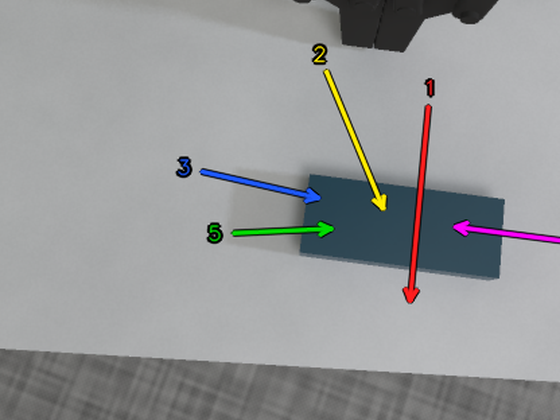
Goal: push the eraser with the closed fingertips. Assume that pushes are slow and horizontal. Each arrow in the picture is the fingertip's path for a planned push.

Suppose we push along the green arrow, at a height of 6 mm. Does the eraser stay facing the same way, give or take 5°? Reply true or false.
true
